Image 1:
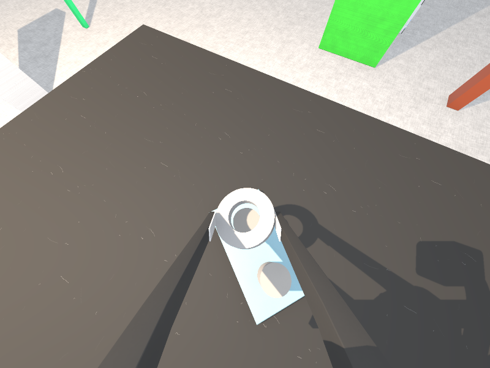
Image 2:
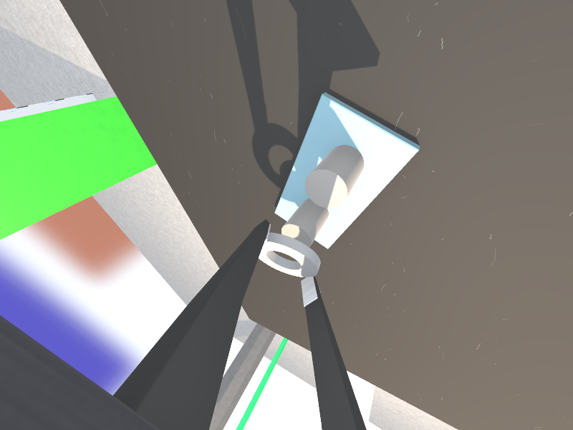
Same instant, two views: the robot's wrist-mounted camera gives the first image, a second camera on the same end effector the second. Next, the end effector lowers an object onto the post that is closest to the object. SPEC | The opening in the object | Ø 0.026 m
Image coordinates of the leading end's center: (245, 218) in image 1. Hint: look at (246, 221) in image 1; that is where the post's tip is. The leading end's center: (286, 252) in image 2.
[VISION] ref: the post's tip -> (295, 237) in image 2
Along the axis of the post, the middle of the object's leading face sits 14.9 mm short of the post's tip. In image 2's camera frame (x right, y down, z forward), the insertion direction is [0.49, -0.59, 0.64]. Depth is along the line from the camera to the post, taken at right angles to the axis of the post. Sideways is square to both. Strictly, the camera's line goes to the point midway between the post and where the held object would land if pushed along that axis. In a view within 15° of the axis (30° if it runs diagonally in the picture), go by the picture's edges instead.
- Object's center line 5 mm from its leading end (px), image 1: (244, 216)
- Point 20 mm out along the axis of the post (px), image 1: (247, 216)
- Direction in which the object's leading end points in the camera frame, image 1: [0.25, 0.42, 0.87]
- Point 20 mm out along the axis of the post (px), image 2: (282, 256)
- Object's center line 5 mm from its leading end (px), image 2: (284, 258)
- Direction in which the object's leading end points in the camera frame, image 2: [0.36, -0.77, 0.52]
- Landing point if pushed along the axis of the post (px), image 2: (296, 238)
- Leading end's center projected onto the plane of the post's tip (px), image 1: (245, 221)
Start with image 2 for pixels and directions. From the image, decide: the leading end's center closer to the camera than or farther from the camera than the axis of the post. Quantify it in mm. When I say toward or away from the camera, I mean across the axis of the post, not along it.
Farther, 0.4 mm
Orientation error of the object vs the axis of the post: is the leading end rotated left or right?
Left
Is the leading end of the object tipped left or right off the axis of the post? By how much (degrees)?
Left, 12°
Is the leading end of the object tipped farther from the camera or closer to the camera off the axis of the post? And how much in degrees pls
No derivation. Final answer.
Closer, 9°
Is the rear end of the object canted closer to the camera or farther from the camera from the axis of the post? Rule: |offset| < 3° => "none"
Farther
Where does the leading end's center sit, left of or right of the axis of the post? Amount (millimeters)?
Right, 0.9 mm
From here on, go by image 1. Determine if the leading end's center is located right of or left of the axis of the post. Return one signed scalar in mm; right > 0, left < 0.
-0.9
